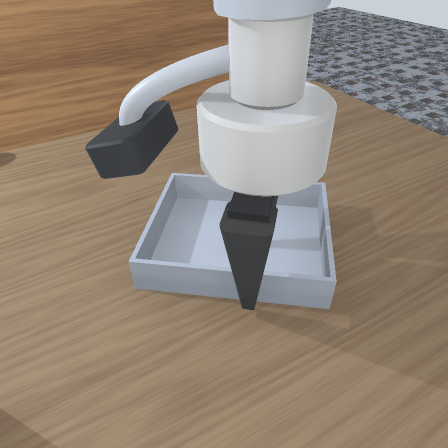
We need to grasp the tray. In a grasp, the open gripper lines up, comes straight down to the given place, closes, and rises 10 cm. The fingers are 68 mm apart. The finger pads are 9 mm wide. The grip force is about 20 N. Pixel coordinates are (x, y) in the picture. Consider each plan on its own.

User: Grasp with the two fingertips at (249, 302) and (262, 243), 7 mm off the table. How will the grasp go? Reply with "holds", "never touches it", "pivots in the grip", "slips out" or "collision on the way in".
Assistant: holds

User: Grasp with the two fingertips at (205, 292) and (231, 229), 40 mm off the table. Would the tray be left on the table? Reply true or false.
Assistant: true

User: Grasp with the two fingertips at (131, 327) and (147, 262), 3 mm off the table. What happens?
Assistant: A finger hits the tray on the way in.

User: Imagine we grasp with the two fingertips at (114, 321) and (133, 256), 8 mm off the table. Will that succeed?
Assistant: No.
